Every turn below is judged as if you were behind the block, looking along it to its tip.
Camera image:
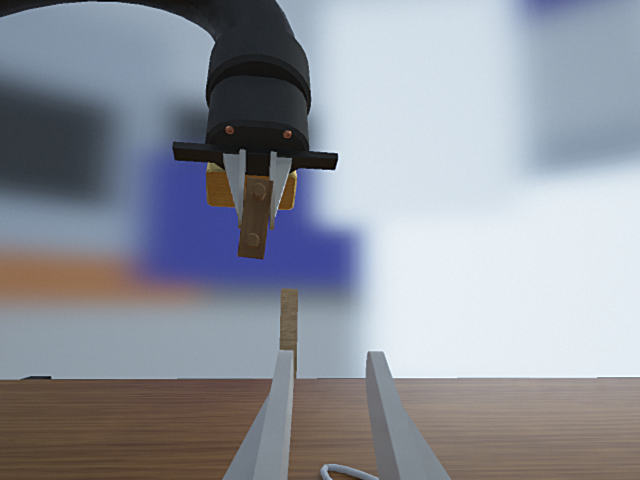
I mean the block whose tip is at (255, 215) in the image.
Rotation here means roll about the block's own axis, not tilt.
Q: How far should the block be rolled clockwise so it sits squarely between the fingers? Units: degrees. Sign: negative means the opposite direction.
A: 5
